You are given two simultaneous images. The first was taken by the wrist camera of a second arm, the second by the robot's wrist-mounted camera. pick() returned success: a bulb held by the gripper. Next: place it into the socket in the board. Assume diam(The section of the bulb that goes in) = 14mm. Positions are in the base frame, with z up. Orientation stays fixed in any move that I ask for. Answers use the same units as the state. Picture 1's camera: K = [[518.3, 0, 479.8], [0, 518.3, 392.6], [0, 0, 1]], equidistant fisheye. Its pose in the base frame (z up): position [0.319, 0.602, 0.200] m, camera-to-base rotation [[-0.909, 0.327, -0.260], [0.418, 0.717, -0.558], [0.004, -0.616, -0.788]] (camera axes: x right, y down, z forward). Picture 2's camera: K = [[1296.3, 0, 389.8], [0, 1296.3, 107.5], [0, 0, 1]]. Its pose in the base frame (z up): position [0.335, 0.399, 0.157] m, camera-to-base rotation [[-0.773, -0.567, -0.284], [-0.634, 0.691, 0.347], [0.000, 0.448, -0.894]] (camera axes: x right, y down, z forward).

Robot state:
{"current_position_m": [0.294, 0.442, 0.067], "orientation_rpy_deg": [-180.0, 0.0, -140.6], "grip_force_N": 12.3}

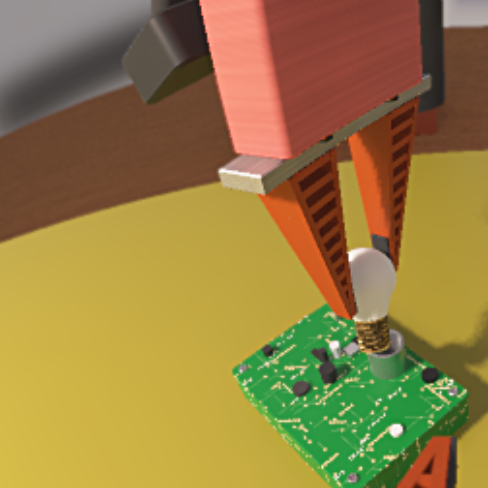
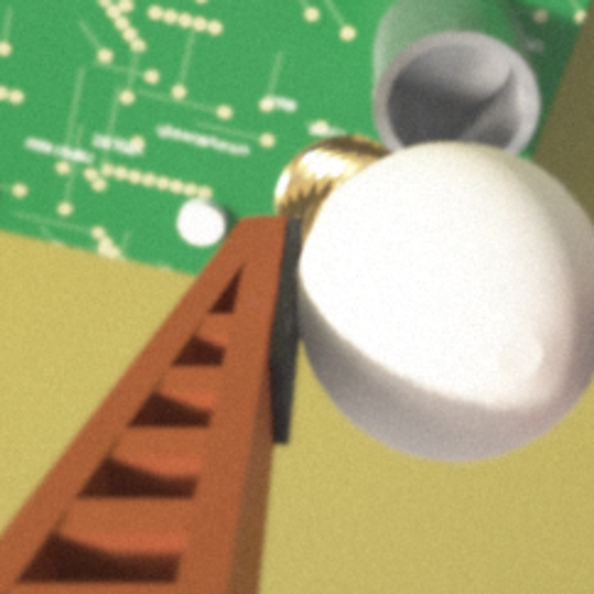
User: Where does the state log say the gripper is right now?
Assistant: [0.294, 0.442, 0.067]
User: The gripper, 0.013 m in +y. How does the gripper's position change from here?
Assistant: [0.000, 0.013, 0.000]
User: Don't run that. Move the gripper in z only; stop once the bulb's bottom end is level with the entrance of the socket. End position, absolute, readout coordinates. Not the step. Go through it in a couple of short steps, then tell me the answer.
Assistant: Now at [0.294, 0.442, 0.067]
Move by [0.000, 0.000, -0.011]
x: 0.294 + 0.000 = 0.294
y: 0.442 + 0.000 = 0.442
z: 0.067 - 0.011 = 0.056
=> [0.294, 0.442, 0.056]
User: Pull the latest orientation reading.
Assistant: [-180.0, 0.0, -140.6]
